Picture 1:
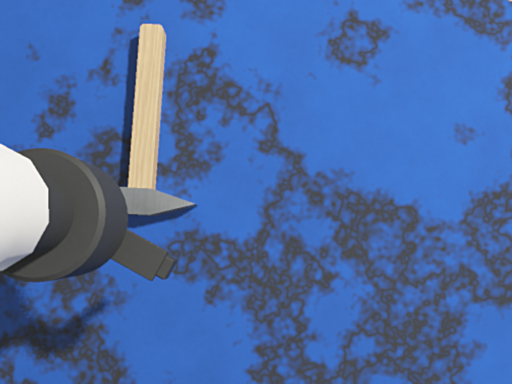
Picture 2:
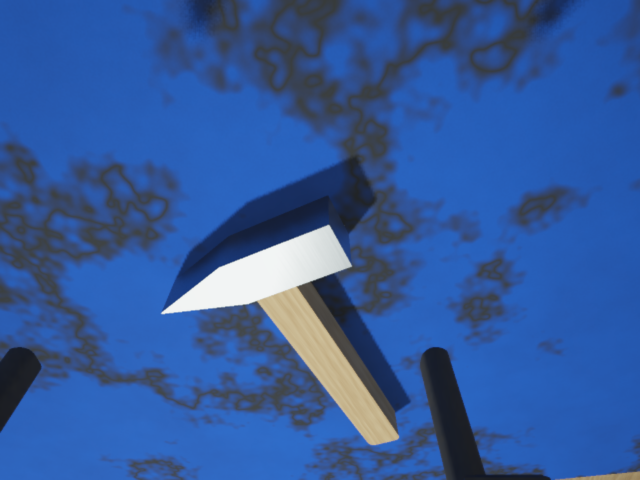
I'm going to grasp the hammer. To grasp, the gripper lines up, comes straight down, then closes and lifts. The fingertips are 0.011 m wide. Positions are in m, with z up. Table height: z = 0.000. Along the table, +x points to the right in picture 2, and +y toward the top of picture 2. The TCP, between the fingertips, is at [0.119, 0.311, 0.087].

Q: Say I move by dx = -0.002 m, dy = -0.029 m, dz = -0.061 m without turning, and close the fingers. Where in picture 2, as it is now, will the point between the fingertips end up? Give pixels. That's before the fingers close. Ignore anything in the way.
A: [257, 287]

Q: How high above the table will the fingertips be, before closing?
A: 0.026 m

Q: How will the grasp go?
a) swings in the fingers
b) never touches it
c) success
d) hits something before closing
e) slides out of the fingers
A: b
